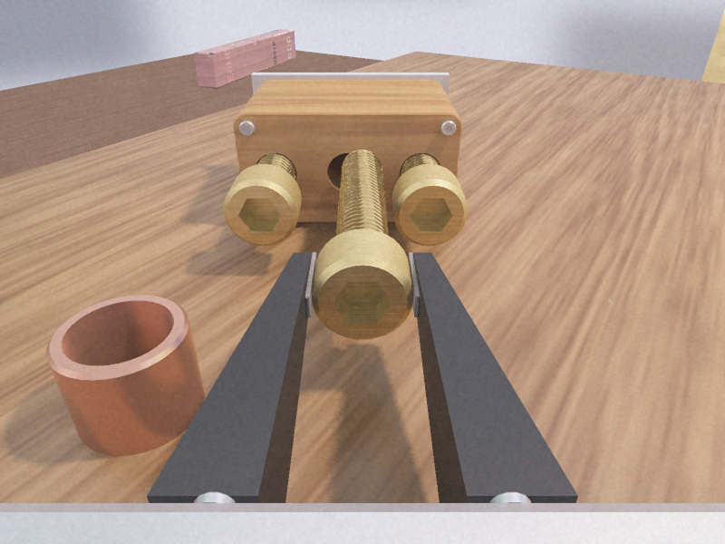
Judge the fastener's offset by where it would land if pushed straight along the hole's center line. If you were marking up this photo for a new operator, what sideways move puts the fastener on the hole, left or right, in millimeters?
Left, 5 mm
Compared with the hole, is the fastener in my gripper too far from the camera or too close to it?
It's too close to the camera.
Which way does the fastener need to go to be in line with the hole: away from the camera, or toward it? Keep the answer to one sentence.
It needs to go away from the camera.
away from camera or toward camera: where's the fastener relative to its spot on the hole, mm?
toward camera, 3 mm
